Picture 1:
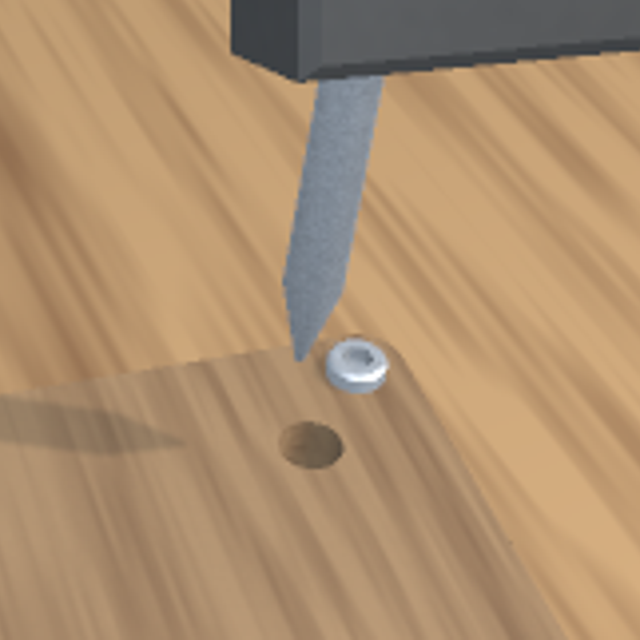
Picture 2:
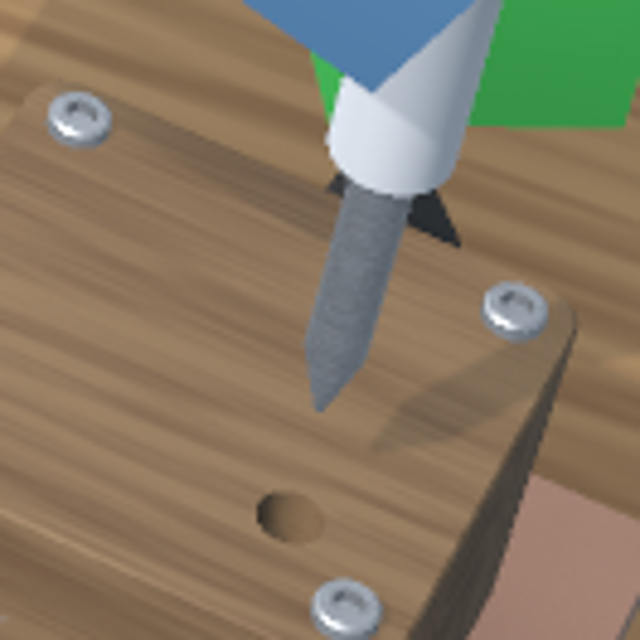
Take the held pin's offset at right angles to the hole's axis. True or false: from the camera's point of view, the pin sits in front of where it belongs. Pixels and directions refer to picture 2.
False
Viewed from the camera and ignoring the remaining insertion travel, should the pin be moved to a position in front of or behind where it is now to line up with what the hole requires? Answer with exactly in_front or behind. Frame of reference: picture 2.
in_front
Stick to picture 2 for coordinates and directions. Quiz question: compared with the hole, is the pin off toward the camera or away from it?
Away from it
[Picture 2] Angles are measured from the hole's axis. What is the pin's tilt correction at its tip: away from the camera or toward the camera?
The tip needs 2° toward the camera.
